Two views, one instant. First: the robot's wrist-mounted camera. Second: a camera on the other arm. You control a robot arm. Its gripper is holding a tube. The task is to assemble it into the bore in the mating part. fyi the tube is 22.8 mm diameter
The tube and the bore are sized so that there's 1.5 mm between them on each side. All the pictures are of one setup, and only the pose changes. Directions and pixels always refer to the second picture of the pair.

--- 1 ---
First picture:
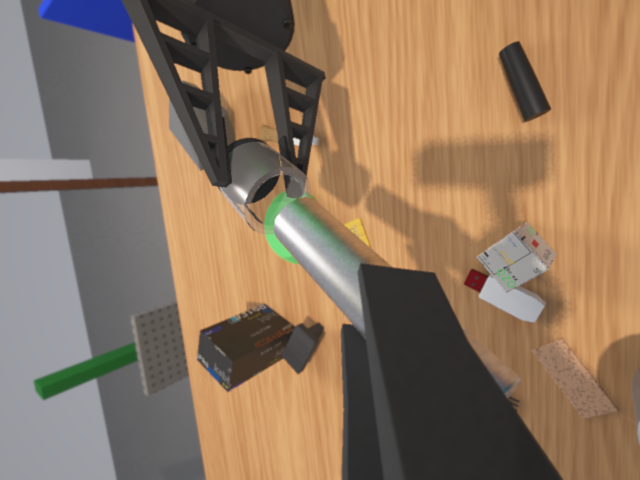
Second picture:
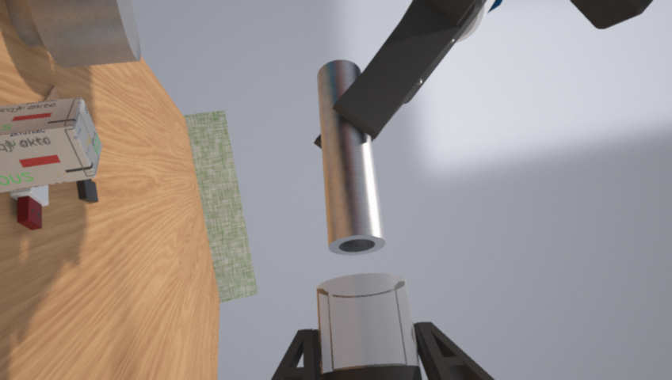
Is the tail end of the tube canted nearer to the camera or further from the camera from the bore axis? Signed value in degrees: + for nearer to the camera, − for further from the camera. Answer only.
0

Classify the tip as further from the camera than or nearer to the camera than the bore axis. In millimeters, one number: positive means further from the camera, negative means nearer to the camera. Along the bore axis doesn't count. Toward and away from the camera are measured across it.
0.0
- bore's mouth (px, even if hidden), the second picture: (361, 286)
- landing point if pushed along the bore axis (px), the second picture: (361, 286)

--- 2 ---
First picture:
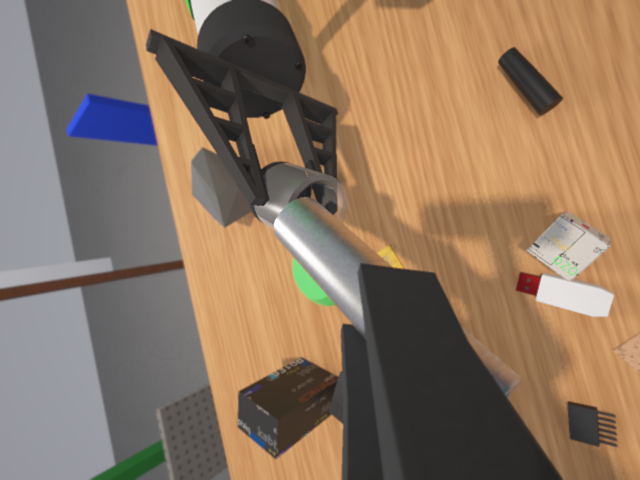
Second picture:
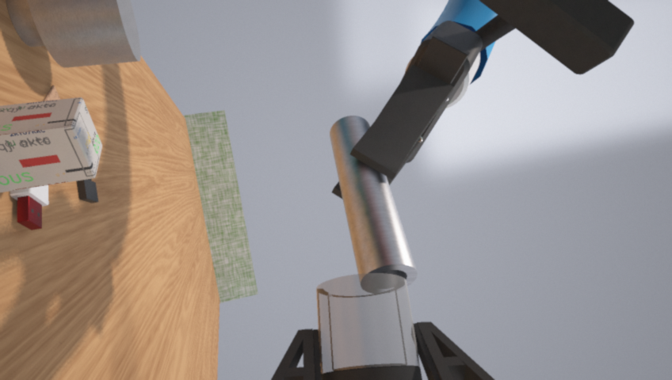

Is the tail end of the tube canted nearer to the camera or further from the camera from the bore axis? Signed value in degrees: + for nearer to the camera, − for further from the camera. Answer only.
-13

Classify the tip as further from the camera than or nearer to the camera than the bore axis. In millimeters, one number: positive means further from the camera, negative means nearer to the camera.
6.3
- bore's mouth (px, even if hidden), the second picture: (361, 286)
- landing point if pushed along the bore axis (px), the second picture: (390, 287)
